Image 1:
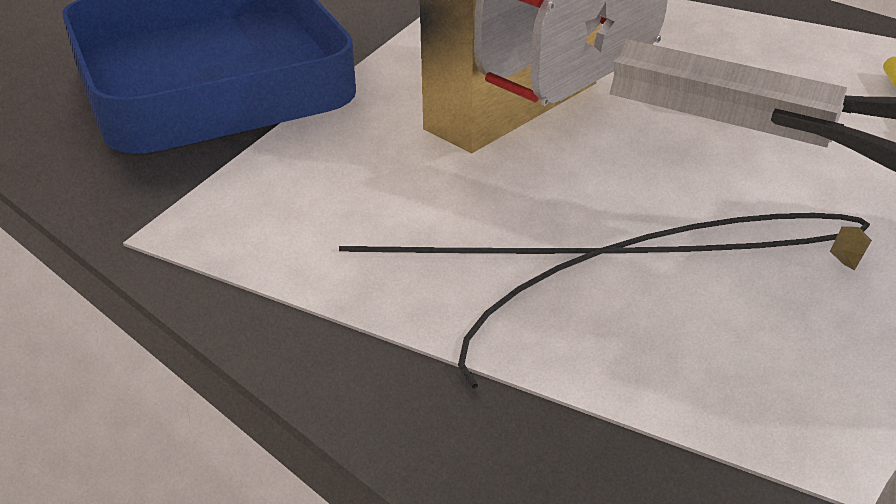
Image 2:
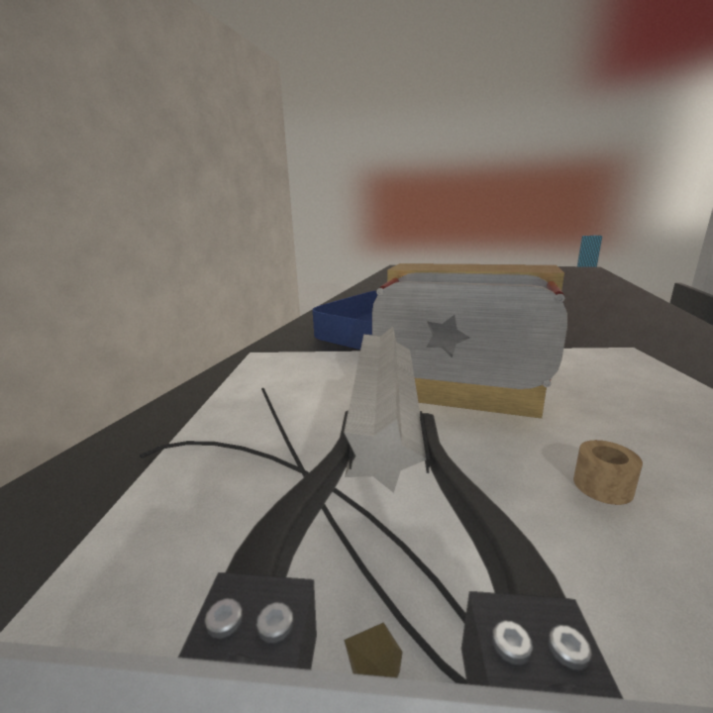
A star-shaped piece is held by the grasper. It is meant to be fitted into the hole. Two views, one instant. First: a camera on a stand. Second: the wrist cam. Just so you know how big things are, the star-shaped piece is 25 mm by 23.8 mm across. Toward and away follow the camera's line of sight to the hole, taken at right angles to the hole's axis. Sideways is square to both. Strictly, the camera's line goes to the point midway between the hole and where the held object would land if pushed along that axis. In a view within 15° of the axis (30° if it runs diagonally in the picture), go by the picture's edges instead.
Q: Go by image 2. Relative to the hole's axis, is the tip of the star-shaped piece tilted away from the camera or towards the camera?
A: away
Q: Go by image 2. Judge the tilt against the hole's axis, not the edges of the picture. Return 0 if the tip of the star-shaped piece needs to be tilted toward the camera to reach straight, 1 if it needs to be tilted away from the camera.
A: 0
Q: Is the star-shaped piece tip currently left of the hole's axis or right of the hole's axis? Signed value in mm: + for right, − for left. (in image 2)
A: -24.4
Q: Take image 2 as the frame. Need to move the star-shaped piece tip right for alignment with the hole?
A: yes
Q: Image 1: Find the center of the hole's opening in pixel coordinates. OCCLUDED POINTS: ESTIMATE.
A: [597, 30]
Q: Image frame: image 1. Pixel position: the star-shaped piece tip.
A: [620, 69]
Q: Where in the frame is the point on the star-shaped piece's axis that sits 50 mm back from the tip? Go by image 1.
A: [732, 95]
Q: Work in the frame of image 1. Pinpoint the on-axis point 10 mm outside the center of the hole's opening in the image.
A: [614, 36]
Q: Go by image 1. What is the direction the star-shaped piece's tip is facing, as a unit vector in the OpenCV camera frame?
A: [-0.87, -0.29, 0.39]
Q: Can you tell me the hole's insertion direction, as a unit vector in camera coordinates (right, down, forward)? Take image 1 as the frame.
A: [-0.72, -0.42, 0.55]
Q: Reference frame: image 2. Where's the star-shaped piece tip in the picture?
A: [384, 349]
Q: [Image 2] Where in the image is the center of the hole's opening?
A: [445, 336]
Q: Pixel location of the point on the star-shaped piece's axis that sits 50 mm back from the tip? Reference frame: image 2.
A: [383, 391]
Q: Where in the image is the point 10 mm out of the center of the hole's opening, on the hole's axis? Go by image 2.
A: [443, 341]
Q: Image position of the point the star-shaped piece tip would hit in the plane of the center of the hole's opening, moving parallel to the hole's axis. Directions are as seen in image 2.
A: [398, 331]
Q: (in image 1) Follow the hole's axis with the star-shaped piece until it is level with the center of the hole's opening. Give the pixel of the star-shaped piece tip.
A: [562, 46]
